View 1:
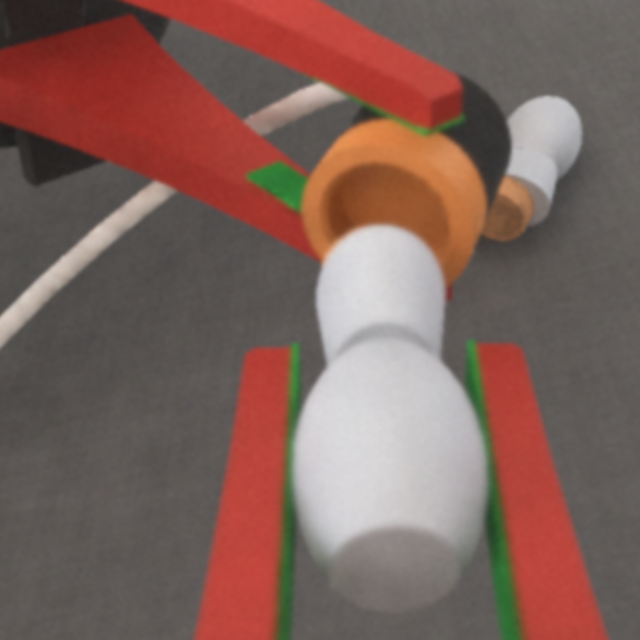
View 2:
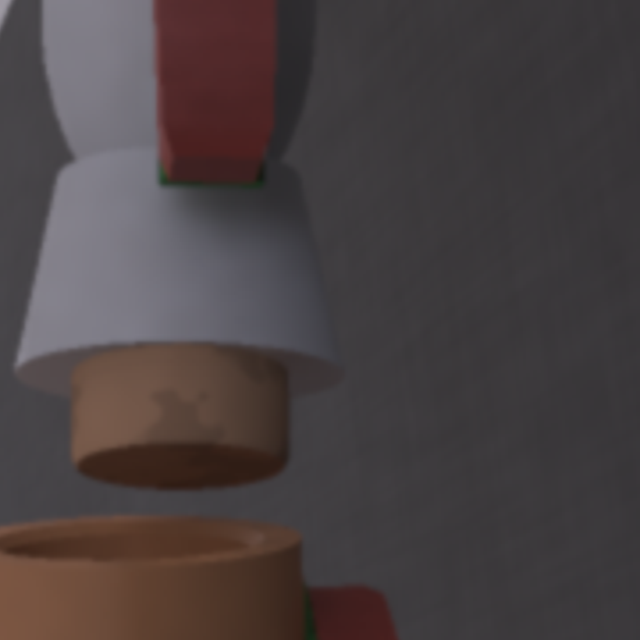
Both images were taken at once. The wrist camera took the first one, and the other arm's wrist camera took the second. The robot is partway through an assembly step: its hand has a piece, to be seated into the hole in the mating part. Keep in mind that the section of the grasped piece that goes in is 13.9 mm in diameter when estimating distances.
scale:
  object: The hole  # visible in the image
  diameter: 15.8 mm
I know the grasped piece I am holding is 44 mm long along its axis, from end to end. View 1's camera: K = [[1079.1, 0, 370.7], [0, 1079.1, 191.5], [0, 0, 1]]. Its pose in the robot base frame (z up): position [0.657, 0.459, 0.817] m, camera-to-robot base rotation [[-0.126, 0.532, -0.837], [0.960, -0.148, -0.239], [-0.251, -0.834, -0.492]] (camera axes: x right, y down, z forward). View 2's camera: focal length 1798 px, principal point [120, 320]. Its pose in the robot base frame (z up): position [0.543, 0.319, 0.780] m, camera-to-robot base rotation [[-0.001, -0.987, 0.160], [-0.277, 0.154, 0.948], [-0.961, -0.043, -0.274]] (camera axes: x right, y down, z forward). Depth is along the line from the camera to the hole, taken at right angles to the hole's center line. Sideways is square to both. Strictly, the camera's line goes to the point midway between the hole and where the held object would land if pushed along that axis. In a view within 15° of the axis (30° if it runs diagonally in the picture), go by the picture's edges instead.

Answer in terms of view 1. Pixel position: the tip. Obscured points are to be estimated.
[379, 268]

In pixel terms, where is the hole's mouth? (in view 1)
[385, 224]

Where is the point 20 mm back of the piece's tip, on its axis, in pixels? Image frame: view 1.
[385, 383]

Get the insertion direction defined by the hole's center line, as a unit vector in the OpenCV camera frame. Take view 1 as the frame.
[0.30, -0.49, 0.82]

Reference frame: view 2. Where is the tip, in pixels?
[180, 467]

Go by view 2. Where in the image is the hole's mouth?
[125, 539]

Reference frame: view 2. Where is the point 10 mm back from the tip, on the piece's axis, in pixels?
[179, 316]

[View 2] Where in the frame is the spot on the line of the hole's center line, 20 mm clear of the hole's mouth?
[117, 220]

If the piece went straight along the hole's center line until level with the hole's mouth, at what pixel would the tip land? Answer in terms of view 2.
[181, 536]

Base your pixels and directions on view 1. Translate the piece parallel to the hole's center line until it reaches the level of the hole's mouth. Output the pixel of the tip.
[389, 249]

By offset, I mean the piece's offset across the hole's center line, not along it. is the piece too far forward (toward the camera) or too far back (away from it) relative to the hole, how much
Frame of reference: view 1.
too far back, 3 mm

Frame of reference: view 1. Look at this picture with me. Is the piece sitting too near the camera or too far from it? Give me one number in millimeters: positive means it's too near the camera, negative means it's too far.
-3 mm

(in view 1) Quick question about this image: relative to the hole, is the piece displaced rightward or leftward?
It's displaced rightward.

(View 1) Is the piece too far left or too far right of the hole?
right

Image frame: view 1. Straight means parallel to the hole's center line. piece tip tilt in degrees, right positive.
-19

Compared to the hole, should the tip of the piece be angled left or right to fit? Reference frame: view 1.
Right.

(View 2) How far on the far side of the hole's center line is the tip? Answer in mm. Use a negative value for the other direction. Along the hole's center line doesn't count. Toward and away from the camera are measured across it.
1

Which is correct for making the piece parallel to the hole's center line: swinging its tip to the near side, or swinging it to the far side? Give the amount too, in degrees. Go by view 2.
19° to the far side
